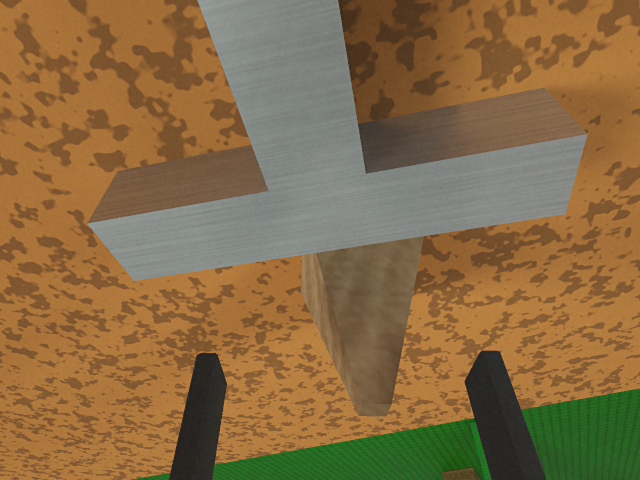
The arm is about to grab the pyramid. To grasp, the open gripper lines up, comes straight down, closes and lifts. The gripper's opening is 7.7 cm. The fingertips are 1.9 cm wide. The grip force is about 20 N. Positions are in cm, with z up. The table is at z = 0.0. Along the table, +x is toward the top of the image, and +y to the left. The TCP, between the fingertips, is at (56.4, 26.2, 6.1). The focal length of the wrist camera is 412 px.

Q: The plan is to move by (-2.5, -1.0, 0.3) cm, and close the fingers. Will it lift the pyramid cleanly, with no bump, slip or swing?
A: Yes

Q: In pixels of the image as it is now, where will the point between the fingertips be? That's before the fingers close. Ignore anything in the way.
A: (373, 409)

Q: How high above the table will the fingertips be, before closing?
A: 6.4 cm
